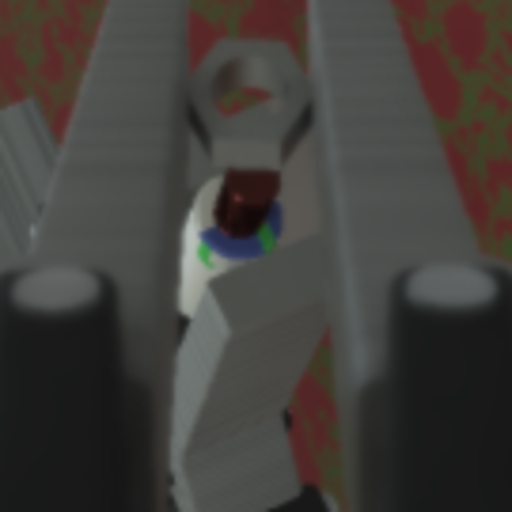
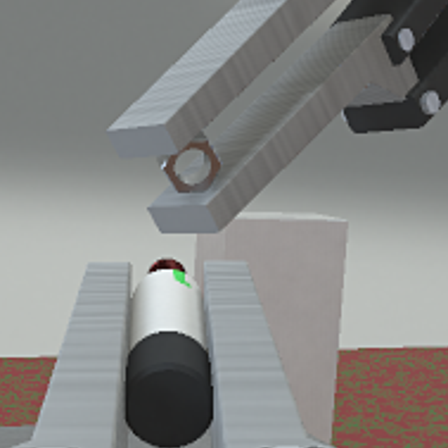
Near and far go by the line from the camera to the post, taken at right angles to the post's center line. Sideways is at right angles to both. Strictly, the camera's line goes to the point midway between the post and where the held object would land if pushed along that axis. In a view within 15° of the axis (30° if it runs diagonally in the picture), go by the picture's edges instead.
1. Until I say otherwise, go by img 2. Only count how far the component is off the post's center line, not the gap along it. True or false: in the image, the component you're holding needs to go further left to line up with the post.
True
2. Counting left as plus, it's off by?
-5.0 mm
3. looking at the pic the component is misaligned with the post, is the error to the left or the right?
to the right
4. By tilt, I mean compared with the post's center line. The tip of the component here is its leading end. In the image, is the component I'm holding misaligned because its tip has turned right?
Yes
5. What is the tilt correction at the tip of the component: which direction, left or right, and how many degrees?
Left, 10.0°
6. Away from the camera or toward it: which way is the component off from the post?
toward
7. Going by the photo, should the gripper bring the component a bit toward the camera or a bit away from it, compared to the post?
A bit away from the camera, 8.4 mm.
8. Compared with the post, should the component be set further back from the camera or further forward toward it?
Further back
